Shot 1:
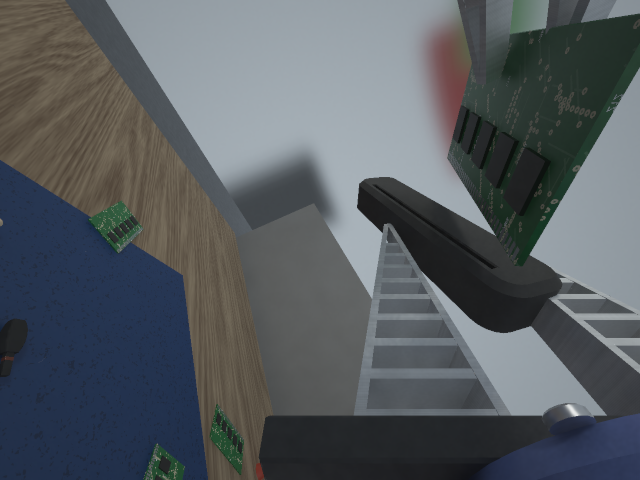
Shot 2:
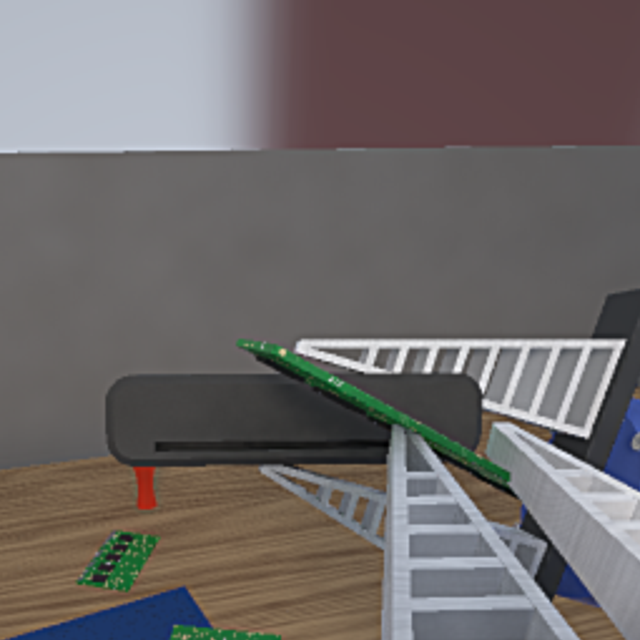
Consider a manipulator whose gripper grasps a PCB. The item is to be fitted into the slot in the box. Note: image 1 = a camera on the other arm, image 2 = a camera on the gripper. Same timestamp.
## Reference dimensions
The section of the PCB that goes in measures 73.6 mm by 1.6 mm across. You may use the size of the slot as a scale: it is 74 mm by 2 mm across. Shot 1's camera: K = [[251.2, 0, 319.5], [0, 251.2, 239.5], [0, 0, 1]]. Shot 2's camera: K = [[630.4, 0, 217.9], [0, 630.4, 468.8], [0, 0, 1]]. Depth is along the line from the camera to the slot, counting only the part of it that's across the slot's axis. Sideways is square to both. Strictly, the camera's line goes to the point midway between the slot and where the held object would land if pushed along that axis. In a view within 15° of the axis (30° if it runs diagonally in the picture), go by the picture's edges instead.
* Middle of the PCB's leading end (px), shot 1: (471, 194)
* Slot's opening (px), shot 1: (416, 213)
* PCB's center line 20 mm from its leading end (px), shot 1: (493, 131)
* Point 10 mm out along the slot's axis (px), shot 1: (421, 189)
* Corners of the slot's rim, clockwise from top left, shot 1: (373, 185), (376, 184), (493, 264), (488, 265)
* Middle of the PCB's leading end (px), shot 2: (374, 416)
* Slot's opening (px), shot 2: (301, 445)
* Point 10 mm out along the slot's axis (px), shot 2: (308, 450)
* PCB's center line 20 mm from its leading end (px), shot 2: (408, 429)
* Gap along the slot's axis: 13 mm
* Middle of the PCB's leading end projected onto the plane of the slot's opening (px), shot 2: (359, 412)
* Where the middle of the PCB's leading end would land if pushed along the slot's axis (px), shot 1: (460, 227)
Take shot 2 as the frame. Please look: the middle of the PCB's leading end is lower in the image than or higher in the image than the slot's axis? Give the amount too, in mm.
9 mm higher
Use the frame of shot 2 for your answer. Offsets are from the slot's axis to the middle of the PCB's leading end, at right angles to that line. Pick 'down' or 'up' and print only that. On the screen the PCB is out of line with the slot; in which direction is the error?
up
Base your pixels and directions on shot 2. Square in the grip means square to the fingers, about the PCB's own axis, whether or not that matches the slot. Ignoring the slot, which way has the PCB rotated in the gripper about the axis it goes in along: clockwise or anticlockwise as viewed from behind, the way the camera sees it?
clockwise
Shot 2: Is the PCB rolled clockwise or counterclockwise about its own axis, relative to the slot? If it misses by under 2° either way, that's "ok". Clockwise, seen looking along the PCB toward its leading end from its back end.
Clockwise
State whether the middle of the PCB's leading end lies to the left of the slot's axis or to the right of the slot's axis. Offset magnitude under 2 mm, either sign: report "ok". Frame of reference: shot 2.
Right
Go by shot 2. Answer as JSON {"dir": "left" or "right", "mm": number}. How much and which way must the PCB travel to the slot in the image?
{"dir": "left", "mm": 15}
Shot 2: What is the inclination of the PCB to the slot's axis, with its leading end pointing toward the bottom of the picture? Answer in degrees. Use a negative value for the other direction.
-4
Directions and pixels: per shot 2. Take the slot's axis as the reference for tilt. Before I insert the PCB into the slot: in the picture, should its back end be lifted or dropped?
Lifted
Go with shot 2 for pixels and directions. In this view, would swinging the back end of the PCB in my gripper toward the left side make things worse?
No
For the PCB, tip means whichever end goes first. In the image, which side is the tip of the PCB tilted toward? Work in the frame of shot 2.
Left
